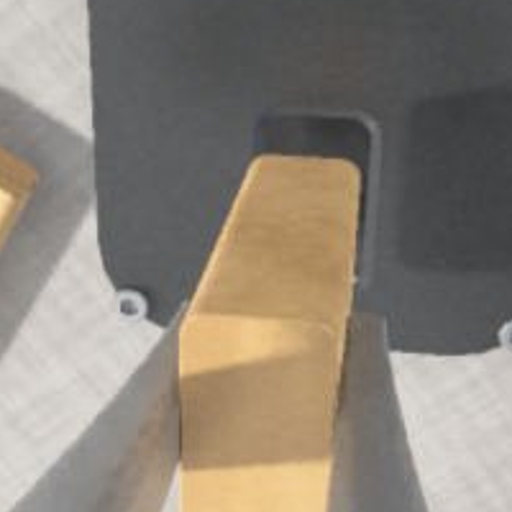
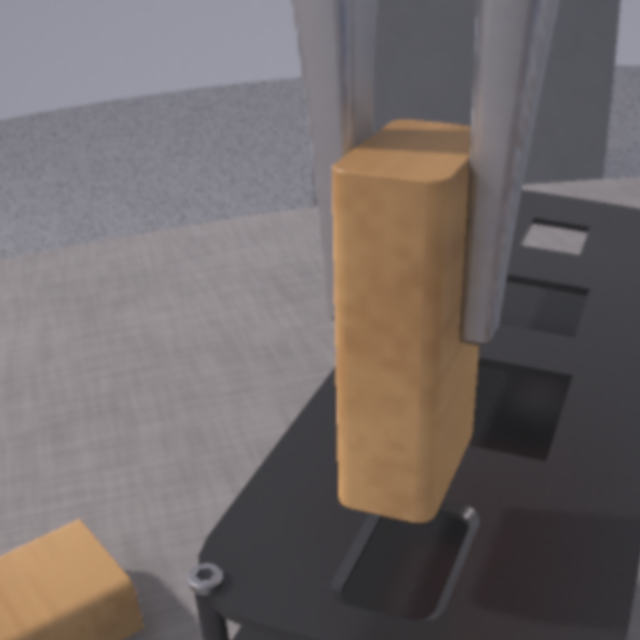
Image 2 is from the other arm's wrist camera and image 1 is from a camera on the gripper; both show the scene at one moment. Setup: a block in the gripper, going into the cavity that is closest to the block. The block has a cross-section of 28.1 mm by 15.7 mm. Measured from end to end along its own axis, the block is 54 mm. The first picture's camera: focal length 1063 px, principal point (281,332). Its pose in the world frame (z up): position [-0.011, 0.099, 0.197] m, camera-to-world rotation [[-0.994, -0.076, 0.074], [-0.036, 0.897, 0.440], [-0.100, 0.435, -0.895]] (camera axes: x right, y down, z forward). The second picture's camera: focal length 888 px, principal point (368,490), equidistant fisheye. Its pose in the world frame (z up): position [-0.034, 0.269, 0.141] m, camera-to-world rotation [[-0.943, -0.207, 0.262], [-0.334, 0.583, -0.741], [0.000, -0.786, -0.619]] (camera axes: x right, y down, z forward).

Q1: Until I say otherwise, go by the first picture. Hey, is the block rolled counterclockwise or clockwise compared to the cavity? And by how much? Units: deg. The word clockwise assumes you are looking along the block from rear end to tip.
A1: 0°
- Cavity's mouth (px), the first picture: (314,207)
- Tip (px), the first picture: (301,250)
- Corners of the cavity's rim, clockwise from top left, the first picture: (265,115), (372,121), (359,294), (260,286)
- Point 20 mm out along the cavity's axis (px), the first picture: (304,253)
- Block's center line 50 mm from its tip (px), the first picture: (260,426)
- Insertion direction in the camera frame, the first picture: [0.10, -0.43, 0.89]
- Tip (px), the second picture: (408,464)
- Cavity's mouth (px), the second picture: (408,551)
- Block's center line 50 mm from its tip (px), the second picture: (417,171)
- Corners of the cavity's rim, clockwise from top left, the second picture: (389,493), (474,512), (430,618), (334,594)
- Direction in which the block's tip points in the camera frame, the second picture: [0.00, 0.79, 0.62]
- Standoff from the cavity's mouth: 19 mm
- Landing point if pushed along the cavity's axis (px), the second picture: (405,550)
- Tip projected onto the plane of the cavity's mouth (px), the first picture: (310,207)
